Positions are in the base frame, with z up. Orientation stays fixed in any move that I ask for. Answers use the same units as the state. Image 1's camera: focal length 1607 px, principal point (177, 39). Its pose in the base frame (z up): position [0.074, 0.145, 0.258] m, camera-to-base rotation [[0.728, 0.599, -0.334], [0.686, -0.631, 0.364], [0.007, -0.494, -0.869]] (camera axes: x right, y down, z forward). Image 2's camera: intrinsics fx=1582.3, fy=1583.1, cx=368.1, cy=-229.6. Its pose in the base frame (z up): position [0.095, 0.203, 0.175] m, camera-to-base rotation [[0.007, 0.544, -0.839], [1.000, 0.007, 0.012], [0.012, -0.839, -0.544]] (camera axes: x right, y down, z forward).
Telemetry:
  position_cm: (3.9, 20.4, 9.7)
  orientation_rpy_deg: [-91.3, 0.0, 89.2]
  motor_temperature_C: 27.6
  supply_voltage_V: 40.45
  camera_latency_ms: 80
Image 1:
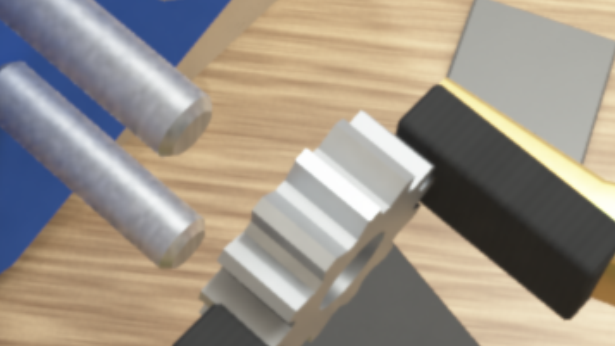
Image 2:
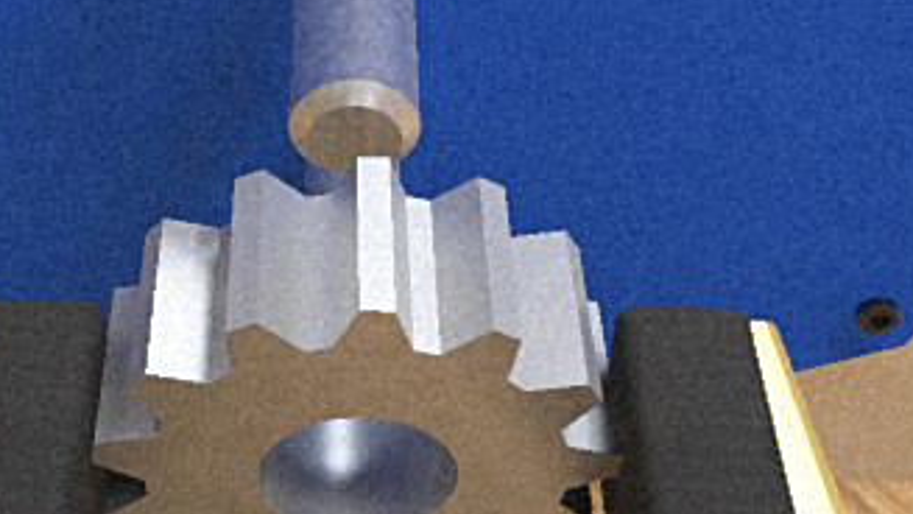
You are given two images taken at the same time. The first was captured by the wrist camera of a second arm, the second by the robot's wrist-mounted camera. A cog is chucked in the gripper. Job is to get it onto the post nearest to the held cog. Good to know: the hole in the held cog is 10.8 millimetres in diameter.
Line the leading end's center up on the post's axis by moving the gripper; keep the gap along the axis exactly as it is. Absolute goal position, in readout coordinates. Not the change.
(3.9, 20.4, 9.8)
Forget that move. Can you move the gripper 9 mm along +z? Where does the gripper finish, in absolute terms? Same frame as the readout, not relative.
(3.9, 20.4, 10.6)
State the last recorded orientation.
[-91.3, 0.0, 89.2]
